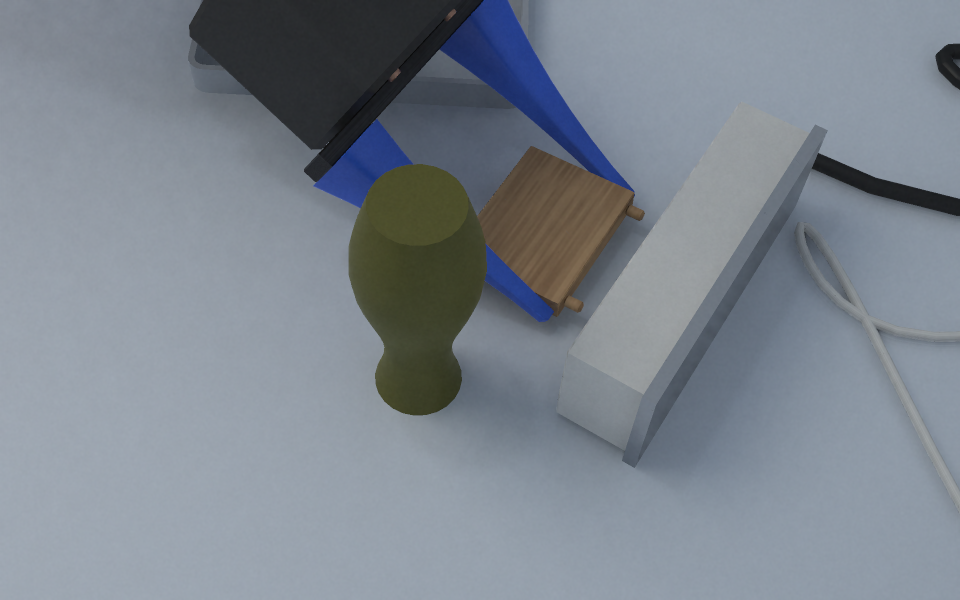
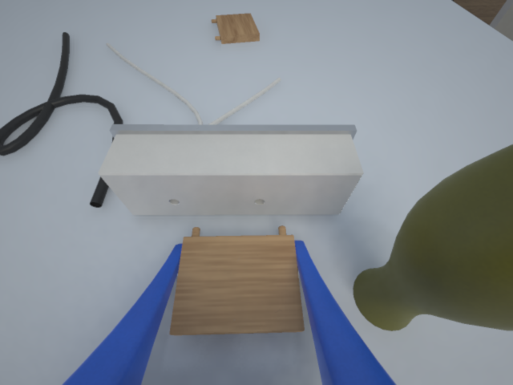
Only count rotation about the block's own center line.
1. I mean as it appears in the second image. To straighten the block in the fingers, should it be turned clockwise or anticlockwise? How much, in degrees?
Anticlockwise, 2.0°
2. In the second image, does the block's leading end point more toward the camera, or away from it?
Away
